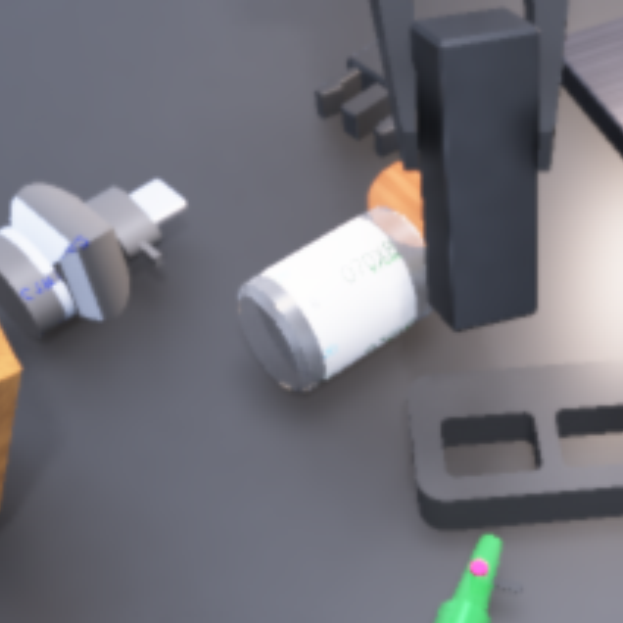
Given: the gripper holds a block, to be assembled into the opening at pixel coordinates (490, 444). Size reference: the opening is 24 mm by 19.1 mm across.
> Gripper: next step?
Tilt the block's back end 16° towards the camera, pivoting on its lower end. Turn it 17° clockwise, as seen from its back end. Move the block 2.4 mm right and 11.7 mm towards the camera. Then slide it straight in.
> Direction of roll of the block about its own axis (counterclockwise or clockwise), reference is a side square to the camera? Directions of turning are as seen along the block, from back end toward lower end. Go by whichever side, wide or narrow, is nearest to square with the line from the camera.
Counterclockwise
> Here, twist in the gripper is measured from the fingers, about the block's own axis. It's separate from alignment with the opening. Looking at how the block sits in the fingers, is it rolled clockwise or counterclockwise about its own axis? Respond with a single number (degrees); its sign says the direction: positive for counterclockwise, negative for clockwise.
21
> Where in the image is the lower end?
[482, 310]
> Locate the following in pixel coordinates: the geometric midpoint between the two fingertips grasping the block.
[478, 152]
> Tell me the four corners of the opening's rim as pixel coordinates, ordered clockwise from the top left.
[439, 418], [533, 411], [543, 470], [446, 478]
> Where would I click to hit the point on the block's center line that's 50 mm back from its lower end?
[475, 58]
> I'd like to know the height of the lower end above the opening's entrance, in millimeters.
30.6 mm
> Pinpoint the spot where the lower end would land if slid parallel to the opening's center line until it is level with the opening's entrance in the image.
[481, 408]
